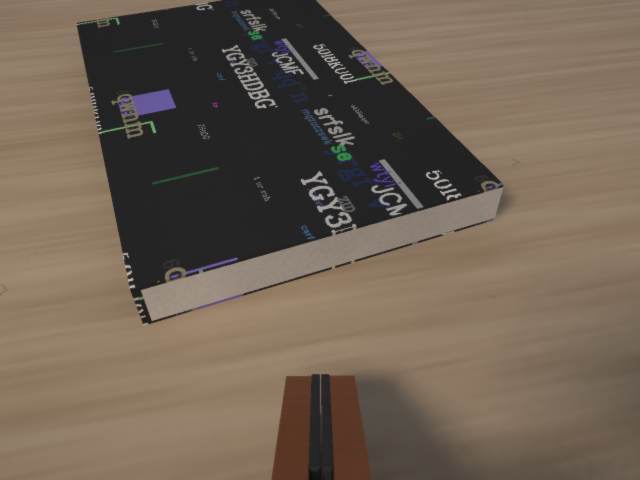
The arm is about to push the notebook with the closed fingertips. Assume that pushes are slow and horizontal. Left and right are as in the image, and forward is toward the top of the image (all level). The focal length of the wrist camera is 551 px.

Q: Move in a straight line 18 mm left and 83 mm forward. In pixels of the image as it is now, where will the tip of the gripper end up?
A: [260, 156]

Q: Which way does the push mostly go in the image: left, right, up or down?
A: up

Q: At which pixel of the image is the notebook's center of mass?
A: [248, 104]

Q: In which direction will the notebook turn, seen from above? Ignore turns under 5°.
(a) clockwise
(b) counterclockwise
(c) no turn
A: c

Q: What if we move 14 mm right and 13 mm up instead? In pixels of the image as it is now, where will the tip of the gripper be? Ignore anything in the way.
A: [403, 380]
